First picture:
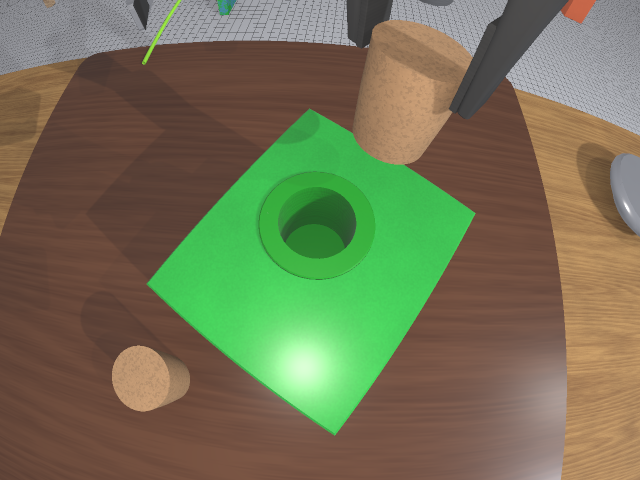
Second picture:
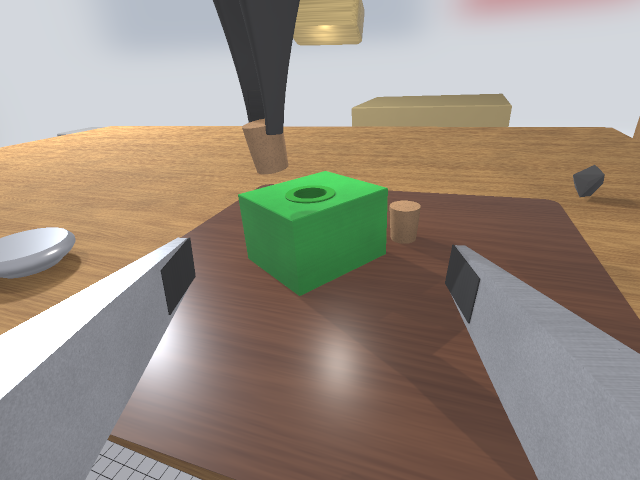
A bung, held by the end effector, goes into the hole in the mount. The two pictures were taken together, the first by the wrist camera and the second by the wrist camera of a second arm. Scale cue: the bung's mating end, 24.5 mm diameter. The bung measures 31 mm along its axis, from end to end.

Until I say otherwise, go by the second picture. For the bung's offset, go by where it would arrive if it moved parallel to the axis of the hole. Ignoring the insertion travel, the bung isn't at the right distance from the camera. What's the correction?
Move it farther from the camera.
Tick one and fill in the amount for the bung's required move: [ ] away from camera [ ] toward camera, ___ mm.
Away from camera, 9.4 mm
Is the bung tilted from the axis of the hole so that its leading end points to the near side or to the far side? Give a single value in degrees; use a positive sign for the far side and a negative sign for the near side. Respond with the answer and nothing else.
3
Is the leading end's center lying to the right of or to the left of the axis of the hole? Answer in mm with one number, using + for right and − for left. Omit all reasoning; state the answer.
-24.9
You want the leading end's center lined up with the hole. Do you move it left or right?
right
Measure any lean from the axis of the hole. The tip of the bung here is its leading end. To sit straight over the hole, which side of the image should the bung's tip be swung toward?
Left
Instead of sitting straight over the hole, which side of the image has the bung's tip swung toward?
Right
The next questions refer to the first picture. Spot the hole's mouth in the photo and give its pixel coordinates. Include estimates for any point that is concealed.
[317, 221]
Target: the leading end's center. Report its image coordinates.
[389, 135]
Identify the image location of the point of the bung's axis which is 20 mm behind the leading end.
[411, 82]
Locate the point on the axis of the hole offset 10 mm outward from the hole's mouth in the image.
[318, 207]
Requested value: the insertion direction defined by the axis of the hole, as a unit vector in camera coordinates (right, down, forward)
[-0.04, 0.36, 0.93]
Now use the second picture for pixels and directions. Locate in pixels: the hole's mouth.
[310, 192]
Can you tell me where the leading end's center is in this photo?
[272, 168]
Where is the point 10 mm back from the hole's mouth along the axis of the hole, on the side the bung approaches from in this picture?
[309, 179]
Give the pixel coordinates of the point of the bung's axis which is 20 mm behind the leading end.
[265, 139]
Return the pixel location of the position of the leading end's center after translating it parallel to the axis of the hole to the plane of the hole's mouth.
[276, 199]
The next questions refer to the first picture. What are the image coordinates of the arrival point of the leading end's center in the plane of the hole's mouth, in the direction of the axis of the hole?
[375, 175]
